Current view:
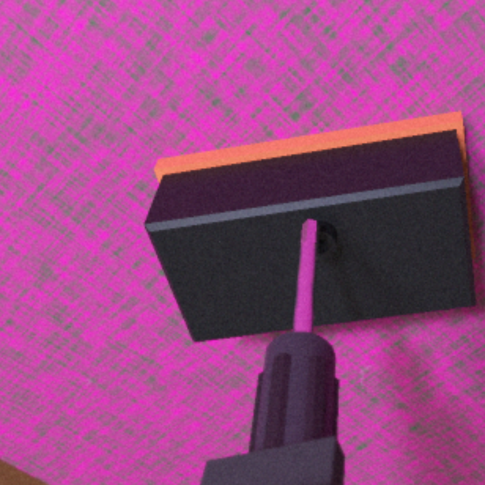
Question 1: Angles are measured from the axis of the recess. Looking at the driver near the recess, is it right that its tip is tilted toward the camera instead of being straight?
Yes
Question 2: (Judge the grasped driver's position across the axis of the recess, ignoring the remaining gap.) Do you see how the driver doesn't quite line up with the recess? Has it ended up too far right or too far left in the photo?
It's ended up too far left.
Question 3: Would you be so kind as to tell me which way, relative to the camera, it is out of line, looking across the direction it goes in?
Toward the camera
